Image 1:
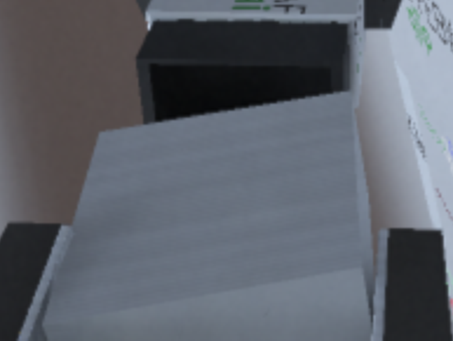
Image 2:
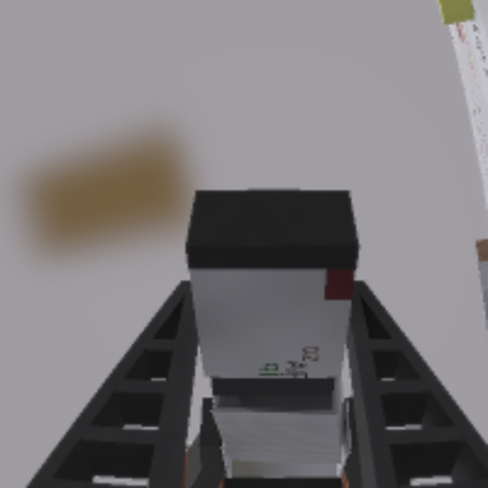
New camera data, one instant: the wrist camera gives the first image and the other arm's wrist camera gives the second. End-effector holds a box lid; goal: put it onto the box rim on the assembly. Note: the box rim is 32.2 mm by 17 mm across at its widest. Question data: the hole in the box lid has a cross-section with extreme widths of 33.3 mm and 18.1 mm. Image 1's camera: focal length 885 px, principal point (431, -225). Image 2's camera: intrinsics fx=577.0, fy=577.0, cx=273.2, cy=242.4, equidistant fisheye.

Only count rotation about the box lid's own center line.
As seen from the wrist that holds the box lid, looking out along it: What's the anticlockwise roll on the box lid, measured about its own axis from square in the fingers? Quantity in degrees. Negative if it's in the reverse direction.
7

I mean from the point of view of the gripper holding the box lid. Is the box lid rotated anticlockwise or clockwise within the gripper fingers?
Anticlockwise

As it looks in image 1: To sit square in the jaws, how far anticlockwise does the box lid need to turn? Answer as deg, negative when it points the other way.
-7

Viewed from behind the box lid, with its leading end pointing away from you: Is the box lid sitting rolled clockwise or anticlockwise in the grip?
Anticlockwise
